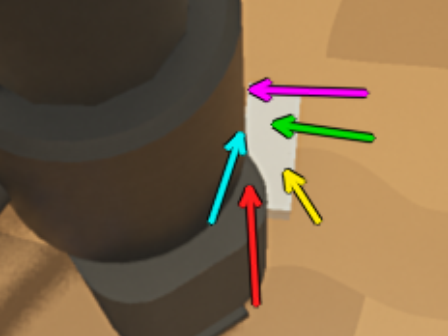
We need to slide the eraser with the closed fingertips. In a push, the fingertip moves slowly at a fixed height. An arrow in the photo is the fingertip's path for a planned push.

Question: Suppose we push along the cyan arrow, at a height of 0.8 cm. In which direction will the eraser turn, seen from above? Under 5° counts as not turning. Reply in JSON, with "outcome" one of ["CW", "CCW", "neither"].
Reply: {"outcome": "neither"}
